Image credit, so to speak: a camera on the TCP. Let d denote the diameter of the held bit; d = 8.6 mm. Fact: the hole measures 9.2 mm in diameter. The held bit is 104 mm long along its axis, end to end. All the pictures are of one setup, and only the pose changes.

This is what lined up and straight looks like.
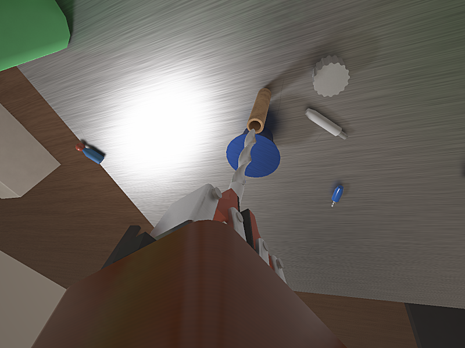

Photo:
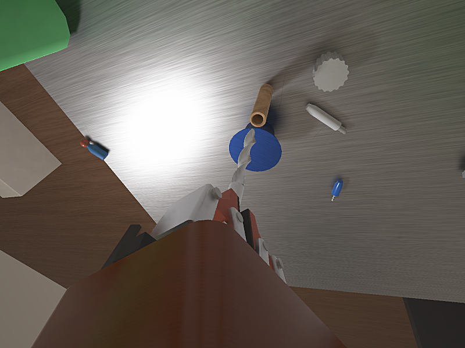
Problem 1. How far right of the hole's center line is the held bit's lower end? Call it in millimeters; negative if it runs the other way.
-1.0

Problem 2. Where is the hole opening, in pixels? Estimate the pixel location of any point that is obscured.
(257, 119)

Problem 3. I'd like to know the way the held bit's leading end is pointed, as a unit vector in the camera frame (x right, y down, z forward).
[0.22, -0.66, 0.72]

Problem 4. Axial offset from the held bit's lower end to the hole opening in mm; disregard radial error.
20.6 mm

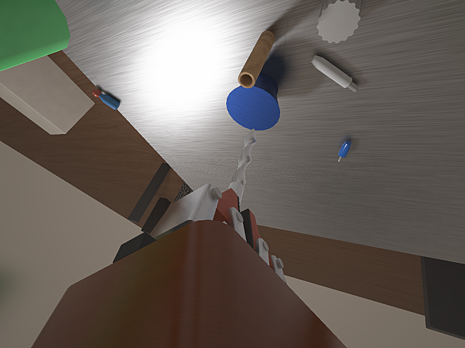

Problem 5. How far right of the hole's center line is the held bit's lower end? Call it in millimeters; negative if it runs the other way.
21.0

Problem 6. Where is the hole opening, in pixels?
(246, 80)

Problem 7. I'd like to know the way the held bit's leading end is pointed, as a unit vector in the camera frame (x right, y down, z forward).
[0.22, -0.66, 0.72]

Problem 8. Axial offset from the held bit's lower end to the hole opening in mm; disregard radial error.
30.6 mm
